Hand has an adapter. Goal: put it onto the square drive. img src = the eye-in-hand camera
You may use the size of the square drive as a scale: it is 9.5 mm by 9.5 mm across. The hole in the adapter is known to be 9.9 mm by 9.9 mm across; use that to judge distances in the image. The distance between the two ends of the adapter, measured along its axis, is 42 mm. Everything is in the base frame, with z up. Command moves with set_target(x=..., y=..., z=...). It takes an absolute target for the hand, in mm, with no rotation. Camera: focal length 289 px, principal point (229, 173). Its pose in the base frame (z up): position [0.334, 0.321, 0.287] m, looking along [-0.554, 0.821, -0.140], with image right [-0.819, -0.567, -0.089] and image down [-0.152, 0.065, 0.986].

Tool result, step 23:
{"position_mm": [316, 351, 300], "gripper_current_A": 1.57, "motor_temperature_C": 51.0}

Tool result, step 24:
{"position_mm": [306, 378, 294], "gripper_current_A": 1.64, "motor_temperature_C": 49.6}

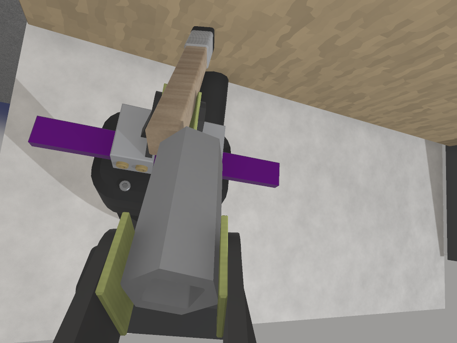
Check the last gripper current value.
1.64 A

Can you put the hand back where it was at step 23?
set_target(x=316, y=351, z=300)
